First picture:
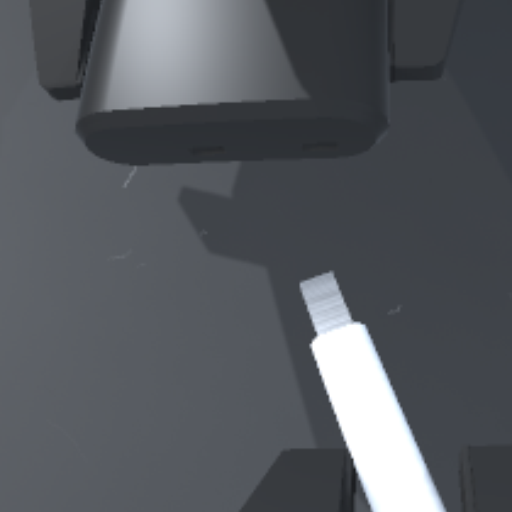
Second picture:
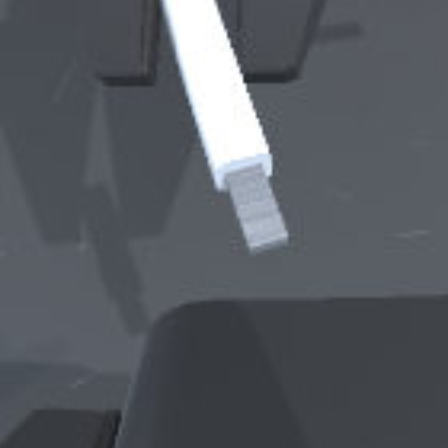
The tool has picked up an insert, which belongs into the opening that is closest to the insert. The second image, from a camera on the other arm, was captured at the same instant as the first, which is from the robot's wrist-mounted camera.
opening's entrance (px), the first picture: (319, 146)
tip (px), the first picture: (316, 281)
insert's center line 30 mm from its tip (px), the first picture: (396, 482)
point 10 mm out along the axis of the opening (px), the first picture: (317, 213)
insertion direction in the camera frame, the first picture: [-0.02, -0.96, 0.28]
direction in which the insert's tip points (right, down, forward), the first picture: [-0.35, -0.69, 0.63]
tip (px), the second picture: (269, 245)
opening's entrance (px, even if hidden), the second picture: (251, 369)
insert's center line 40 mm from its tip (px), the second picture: (187, 2)
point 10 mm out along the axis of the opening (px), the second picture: (261, 301)
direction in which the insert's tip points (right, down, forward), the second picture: [0.36, 0.77, -0.52]
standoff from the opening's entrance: 1.95 cm
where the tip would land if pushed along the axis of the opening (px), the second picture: (252, 369)
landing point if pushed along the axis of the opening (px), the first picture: (319, 146)
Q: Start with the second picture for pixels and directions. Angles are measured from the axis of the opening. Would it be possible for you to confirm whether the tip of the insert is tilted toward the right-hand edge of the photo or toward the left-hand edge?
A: It is tilted toward the right-hand edge.
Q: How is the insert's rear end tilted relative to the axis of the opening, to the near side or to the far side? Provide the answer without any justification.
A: near side
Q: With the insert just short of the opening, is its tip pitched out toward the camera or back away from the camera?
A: Back away from the camera
